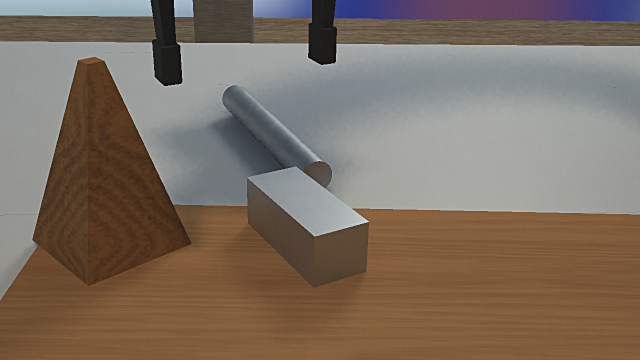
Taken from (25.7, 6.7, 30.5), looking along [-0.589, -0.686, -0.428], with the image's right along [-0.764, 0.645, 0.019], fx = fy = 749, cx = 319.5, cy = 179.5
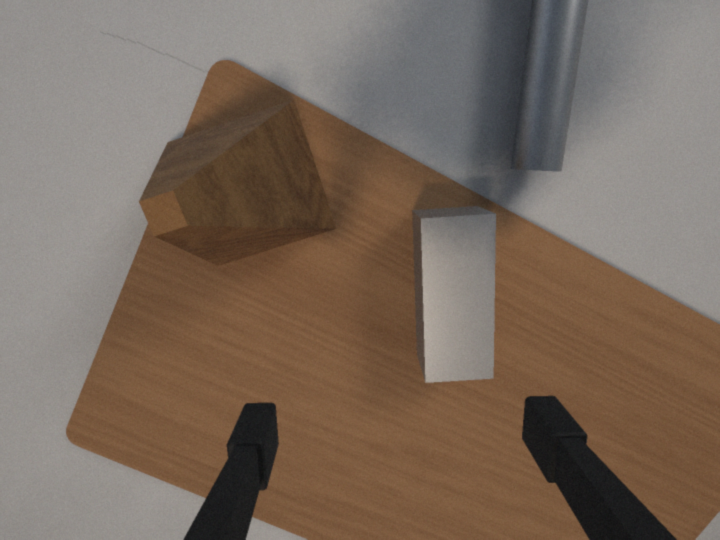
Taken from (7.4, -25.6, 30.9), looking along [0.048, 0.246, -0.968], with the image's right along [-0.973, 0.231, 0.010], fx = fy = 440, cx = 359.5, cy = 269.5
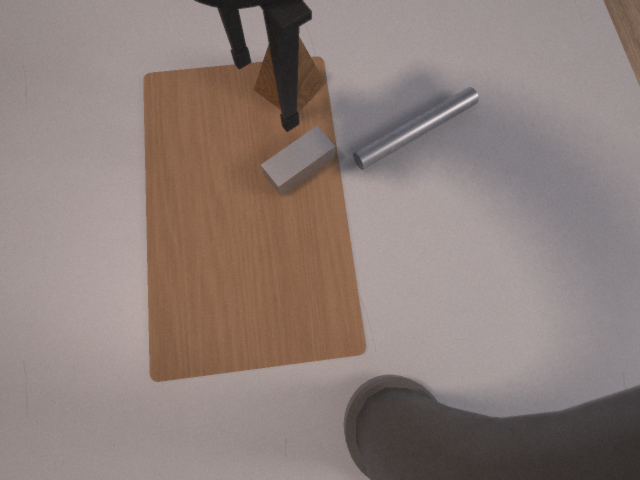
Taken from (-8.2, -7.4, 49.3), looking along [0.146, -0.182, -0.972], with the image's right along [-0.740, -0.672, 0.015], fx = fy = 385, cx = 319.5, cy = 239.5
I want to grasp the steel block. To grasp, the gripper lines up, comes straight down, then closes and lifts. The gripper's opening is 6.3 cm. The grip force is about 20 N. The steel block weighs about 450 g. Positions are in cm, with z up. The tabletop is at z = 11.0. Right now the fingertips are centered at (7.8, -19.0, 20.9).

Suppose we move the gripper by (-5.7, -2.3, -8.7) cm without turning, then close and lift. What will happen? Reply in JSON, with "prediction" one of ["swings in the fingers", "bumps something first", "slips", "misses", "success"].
{"prediction": "bumps something first"}

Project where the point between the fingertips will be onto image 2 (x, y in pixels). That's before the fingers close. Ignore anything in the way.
(499, 228)
